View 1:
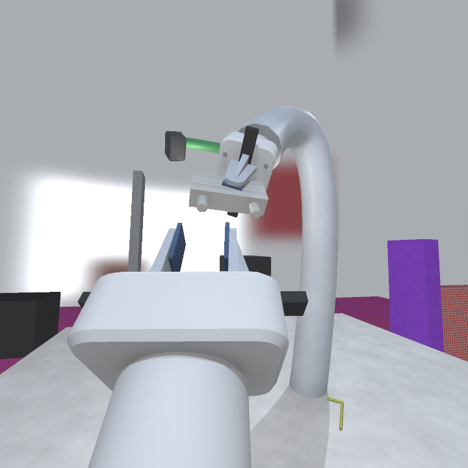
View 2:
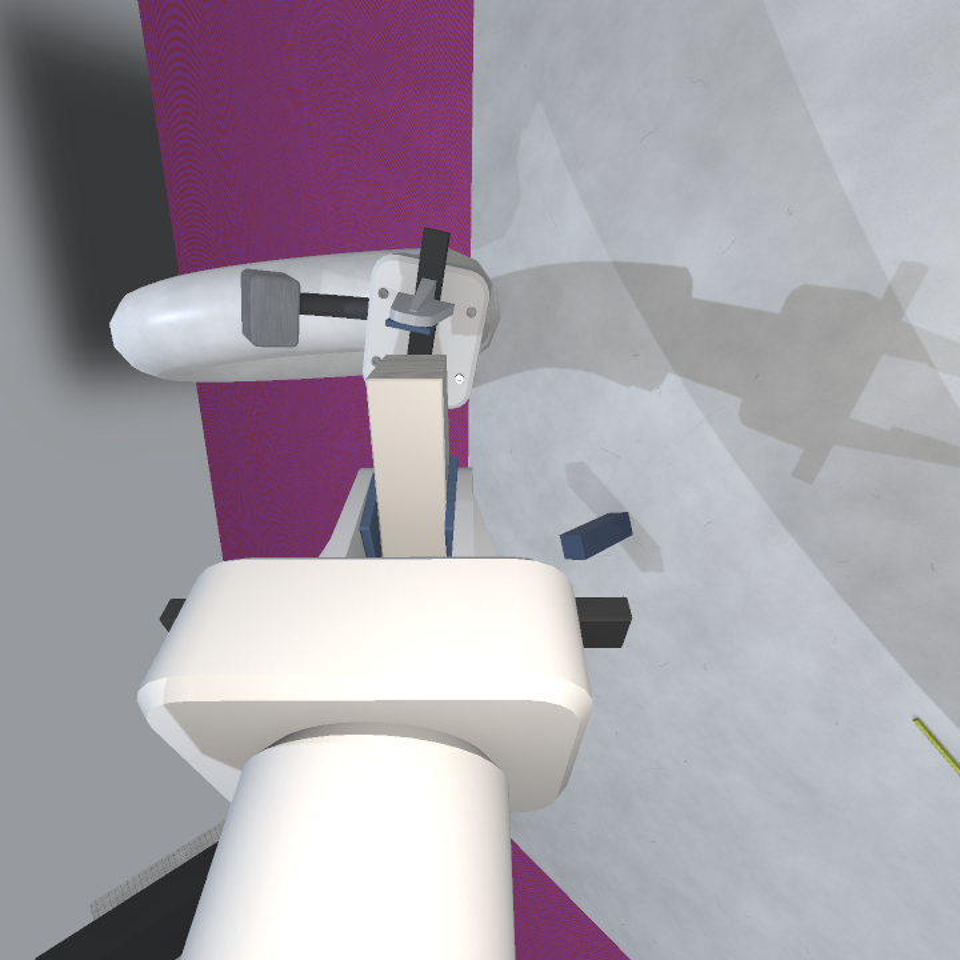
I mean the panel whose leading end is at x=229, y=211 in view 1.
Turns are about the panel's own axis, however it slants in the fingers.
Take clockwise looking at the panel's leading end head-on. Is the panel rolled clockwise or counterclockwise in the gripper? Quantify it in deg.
0°
